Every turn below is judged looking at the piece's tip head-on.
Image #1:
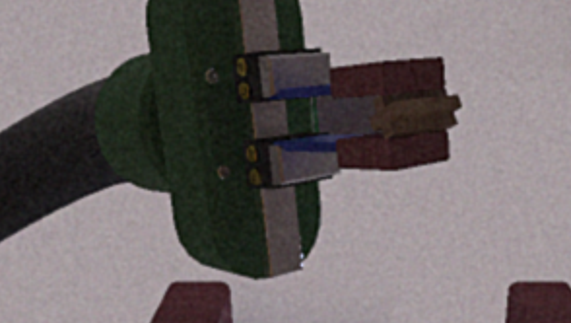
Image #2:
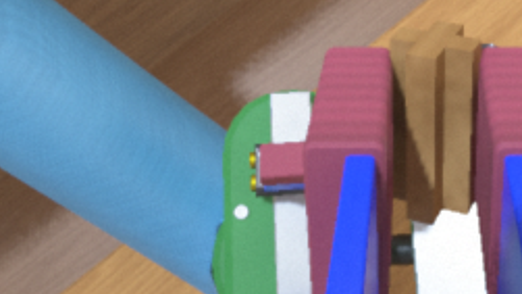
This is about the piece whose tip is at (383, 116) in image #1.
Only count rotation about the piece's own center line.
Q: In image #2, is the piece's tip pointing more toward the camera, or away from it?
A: Away

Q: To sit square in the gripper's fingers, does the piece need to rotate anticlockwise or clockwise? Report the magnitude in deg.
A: Clockwise, 21°
